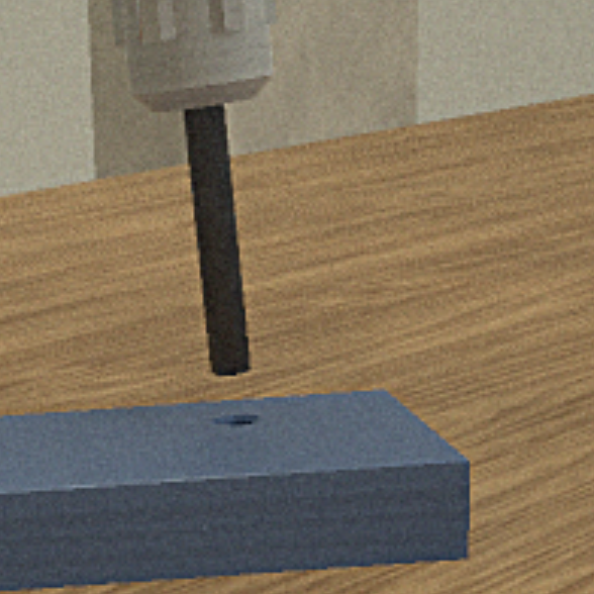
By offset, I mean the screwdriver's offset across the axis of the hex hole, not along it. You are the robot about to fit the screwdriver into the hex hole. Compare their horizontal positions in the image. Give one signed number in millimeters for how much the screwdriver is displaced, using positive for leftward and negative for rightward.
+1 mm
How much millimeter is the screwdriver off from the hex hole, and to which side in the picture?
1 mm to the left
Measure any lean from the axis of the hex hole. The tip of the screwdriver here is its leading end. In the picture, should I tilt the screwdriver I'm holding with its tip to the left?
Yes
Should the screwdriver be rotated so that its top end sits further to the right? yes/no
yes
